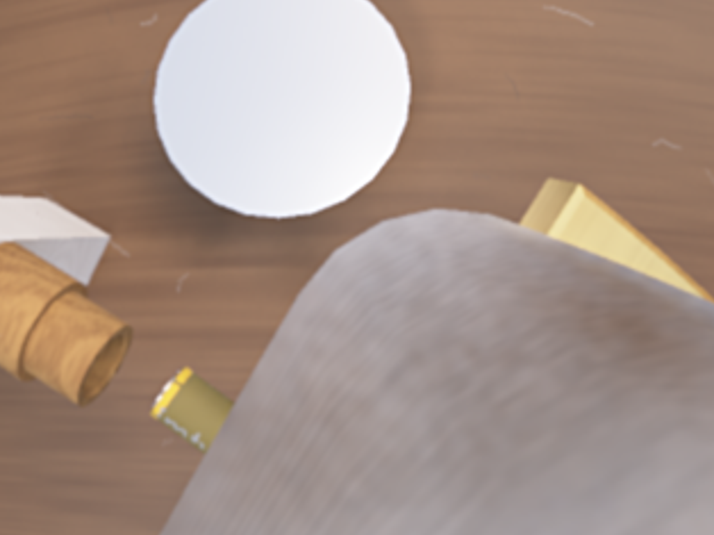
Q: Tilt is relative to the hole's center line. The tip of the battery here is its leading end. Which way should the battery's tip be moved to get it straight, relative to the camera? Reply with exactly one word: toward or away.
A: away
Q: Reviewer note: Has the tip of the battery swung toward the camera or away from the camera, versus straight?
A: The tip has swung 7° toward the camera.
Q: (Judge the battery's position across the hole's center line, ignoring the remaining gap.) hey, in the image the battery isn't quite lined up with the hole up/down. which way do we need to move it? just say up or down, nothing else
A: down
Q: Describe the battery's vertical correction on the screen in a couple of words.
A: Move it down
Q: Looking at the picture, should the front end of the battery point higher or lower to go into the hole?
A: lower
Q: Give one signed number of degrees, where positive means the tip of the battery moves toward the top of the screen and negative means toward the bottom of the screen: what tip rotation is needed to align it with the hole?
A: -4
